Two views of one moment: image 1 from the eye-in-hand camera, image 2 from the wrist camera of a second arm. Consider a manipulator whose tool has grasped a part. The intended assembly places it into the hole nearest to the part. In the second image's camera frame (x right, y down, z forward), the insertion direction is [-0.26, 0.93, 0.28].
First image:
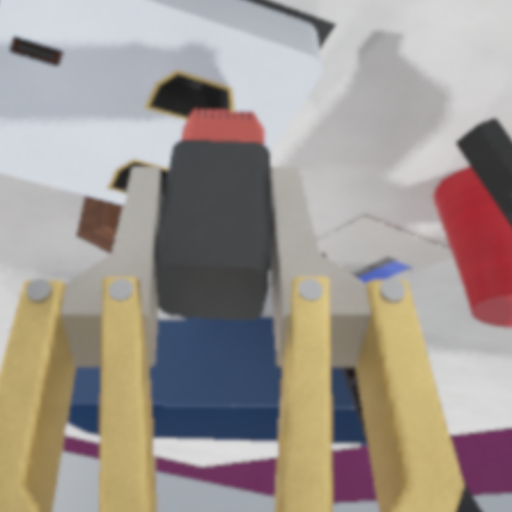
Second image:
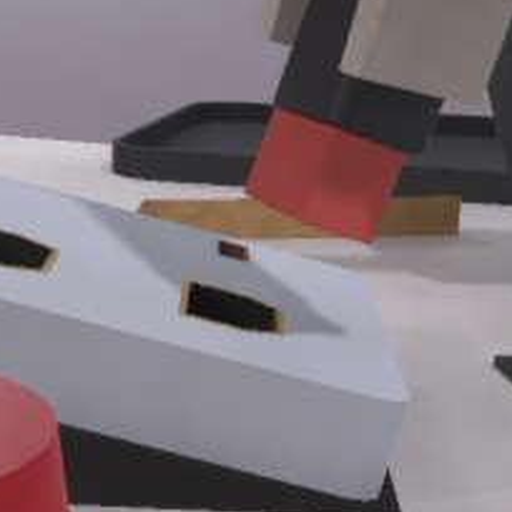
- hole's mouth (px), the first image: (193, 99)
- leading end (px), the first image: (223, 131)
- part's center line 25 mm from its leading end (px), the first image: (218, 197)
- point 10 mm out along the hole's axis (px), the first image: (192, 124)
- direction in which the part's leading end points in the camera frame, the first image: [0.06, -0.59, 0.81]
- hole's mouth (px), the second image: (232, 309)
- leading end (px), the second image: (310, 221)
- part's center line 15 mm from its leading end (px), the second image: (346, 126)
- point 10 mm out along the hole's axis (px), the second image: (249, 248)
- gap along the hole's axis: 17.6 mm
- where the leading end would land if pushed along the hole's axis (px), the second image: (278, 330)
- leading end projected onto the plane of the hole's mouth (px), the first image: (223, 87)
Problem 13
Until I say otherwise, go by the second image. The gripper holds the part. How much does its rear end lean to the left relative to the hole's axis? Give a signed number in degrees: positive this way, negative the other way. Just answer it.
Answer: -4.5
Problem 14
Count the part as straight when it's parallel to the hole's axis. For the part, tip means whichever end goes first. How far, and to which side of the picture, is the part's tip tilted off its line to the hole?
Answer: 4.5° to the left
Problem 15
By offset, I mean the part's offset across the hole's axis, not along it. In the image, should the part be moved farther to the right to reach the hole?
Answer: No
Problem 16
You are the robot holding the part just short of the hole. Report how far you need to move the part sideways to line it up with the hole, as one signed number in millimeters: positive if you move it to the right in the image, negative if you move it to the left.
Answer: -7.8 mm
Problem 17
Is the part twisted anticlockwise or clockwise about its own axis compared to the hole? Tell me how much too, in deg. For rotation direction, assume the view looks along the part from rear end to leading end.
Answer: 22.5 degrees anticlockwise
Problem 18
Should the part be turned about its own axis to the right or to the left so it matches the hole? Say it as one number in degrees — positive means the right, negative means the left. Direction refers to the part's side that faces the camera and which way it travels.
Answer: -22.5
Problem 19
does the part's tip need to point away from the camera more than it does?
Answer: yes
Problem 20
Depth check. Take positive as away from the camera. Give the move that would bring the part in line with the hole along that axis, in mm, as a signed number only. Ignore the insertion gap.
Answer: +5.2
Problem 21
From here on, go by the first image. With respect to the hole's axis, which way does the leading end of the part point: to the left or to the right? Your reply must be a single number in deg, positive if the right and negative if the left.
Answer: 3.5
